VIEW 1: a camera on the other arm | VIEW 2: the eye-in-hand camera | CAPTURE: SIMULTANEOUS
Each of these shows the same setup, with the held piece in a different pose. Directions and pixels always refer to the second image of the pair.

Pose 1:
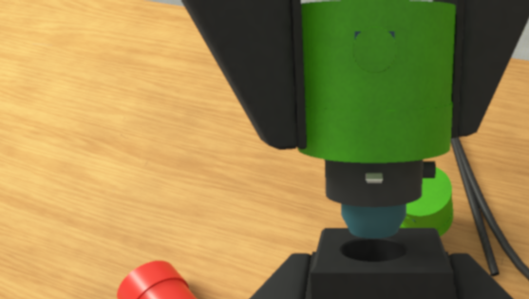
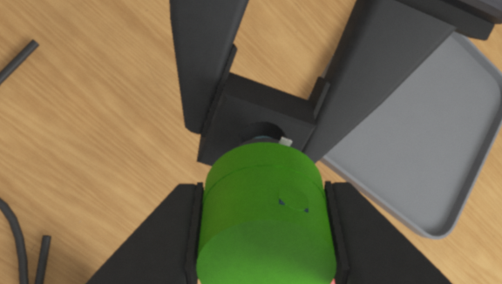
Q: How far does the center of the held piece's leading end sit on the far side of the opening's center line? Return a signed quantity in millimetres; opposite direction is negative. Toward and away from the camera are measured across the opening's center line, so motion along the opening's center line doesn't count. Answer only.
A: 0.0

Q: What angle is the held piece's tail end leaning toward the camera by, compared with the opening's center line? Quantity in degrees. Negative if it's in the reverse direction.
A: 0.0
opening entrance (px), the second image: [262, 142]
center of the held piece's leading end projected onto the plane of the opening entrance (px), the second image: [262, 142]

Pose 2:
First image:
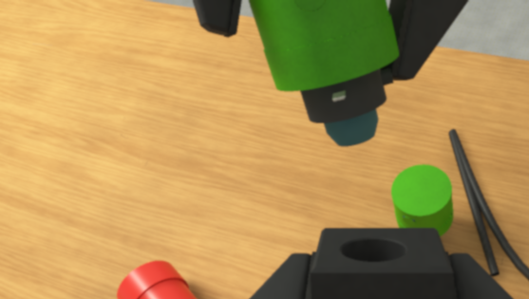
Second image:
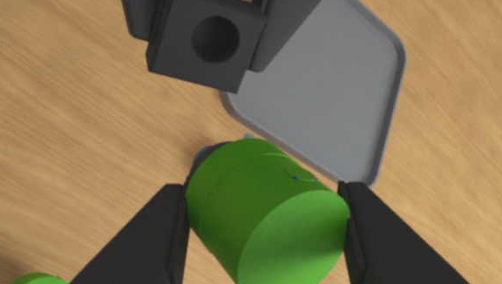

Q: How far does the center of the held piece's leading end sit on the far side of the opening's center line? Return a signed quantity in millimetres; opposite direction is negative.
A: 26.8
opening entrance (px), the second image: [215, 40]
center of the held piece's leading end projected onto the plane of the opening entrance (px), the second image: [198, 128]

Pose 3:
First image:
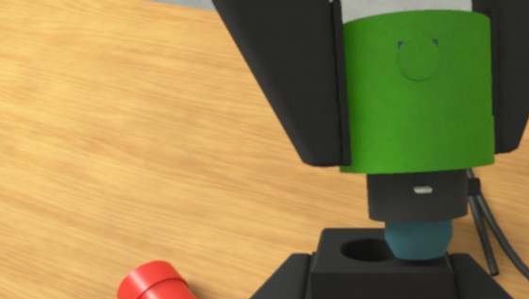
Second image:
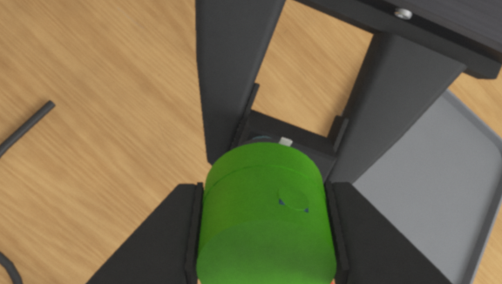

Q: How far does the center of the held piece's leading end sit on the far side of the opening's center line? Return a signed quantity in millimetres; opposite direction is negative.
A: -10.0

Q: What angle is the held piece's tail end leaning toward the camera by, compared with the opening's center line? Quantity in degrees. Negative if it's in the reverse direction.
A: -9.8
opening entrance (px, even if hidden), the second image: [284, 175]
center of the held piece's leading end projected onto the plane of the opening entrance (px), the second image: [262, 149]
